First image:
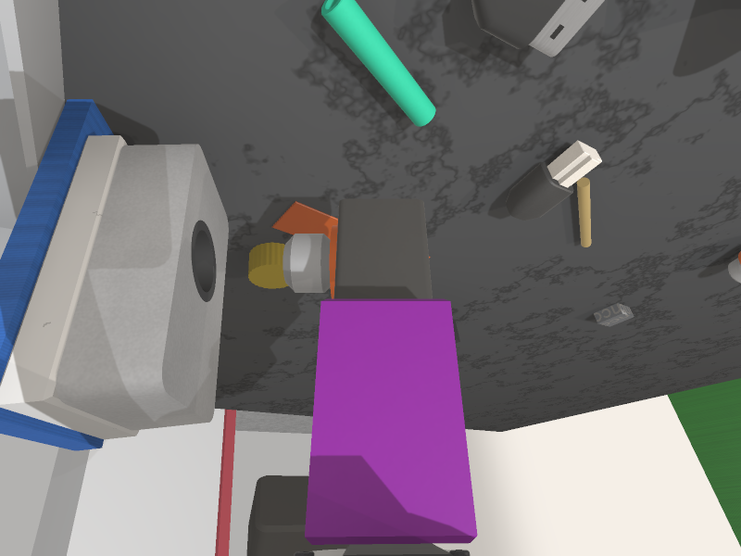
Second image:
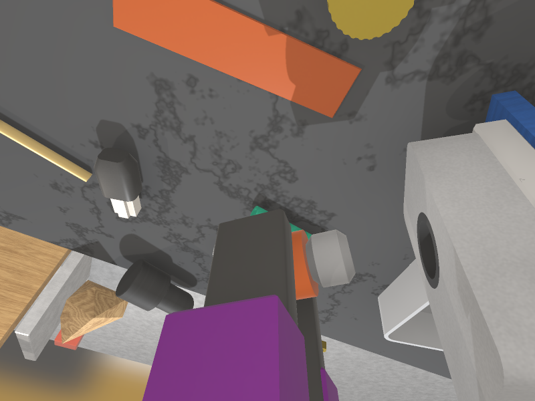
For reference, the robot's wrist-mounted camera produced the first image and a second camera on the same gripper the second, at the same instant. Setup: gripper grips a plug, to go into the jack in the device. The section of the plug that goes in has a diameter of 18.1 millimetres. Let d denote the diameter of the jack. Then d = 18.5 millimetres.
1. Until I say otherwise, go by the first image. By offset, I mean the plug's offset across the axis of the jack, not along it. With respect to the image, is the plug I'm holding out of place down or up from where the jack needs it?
down

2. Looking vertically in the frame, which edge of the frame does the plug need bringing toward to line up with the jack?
The top edge

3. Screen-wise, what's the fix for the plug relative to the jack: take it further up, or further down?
Take it further up on the screen.

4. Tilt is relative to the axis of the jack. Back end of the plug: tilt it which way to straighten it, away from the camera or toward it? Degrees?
Away from the camera, 7°

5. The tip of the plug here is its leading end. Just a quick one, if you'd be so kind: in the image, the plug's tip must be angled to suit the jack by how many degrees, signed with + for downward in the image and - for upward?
+3°

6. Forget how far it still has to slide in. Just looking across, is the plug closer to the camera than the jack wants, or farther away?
farther away
